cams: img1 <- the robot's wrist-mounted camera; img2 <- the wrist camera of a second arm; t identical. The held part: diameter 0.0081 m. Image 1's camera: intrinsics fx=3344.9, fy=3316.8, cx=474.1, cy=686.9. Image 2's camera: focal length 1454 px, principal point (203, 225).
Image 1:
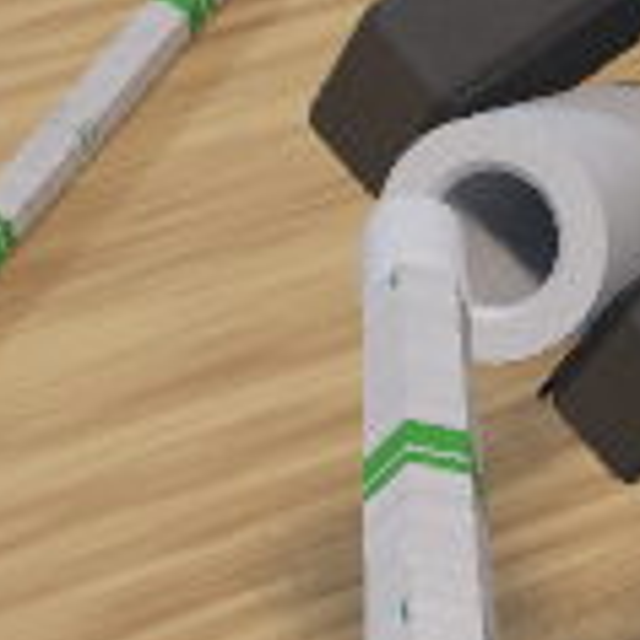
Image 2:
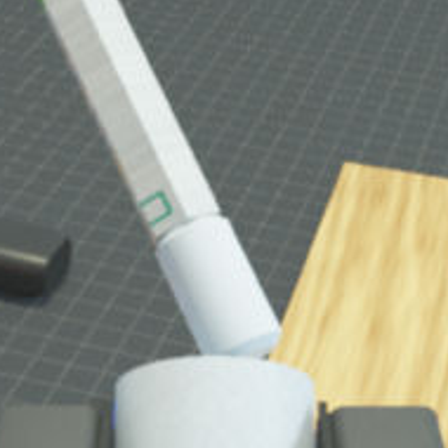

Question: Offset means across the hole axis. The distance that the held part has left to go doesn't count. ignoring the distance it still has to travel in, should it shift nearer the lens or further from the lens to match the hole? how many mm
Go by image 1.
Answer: nearer the lens, 4.2 mm

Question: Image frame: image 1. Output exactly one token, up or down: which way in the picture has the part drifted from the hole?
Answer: up

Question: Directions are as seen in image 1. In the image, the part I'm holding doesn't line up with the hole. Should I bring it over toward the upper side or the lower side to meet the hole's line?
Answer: lower

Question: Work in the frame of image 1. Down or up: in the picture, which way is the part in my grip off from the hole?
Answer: up

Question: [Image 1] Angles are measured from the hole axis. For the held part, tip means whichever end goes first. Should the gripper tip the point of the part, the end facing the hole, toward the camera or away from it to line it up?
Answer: Toward the camera

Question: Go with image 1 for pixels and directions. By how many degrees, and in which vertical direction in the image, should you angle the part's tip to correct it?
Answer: 19.6° down

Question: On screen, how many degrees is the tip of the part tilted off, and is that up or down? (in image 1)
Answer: 19.6°, up

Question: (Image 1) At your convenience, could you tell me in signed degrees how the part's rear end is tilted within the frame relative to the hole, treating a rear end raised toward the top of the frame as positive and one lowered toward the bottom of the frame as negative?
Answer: -19.6°
